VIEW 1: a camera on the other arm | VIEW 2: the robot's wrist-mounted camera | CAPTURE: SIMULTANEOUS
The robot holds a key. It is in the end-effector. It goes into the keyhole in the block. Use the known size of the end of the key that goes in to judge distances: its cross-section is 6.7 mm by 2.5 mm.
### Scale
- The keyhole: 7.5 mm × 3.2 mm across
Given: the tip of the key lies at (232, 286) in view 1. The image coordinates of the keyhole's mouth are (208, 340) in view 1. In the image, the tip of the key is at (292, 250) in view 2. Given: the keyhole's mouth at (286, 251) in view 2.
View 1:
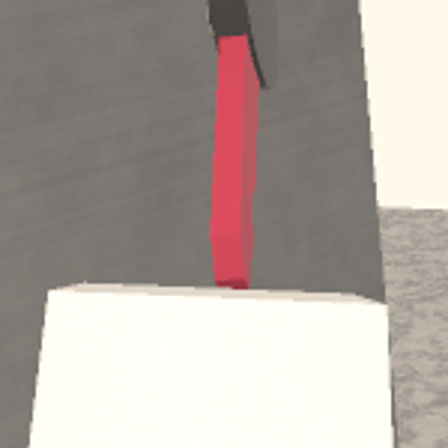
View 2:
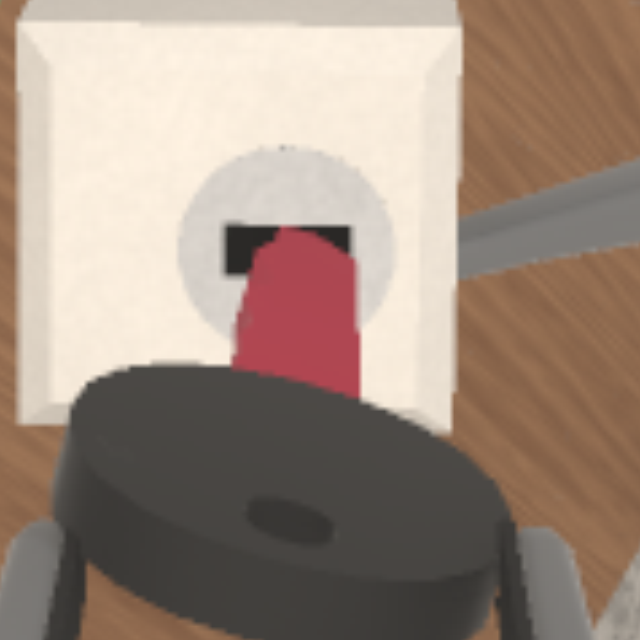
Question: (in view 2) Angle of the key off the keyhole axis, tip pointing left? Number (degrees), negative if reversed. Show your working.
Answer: Tip at (292, 250)
30 mm back along its center line: (283, 463)
If it were straight, that would be at (283, 463)
The difference has a component of 0.0 px left
At about 22.6 px/mm, that's 0.0 / 22.6 = 0.0 mm
Its rear end leans asin(0.0 / 30) = 0° that way
Final answer: 0
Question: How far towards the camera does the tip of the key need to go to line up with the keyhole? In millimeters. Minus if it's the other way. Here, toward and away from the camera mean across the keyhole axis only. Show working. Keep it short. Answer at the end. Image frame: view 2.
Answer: View 2: tip at (292, 250), keyhole at (286, 251)
View 1: tip at (232, 286), keyhole at (208, 340)
Let g be the gap along the axis, d the offset away from view 2's camera, and s the offset to the right in view 2
s ≈ 0.3 mm
In view 2 it looks -0.1 mm out along the axis: 0.31 g + 0.95 d = -0.1
In view 1 it looks 4.5 mm out along the axis: 0.86 g - 0.02 d + 0.51 s = 4.5
Solving: g = 5.0 mm, d = -1.7 mm
Final answer: -1.7
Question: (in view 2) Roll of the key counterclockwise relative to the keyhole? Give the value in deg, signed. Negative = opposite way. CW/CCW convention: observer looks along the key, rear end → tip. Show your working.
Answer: Across its tip, its midline runs from (274, 245) to (309, 254)
Matched to the keyhole, that would run from (274, 249) to (310, 250)
So it's rolled about 14° clockwise
Final answer: -14
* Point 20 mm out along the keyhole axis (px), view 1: (217, 145)
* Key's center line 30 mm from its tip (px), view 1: (241, 19)
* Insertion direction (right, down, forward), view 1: [-0.03, 0.82, -0.57]
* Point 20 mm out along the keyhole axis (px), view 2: (280, 377)
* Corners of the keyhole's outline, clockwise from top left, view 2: (222, 223), (351, 226), (350, 279), (222, 277)
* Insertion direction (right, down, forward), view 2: [0.01, -0.14, 0.99]
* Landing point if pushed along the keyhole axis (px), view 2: (293, 222)
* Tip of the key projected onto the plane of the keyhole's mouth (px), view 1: (230, 339)
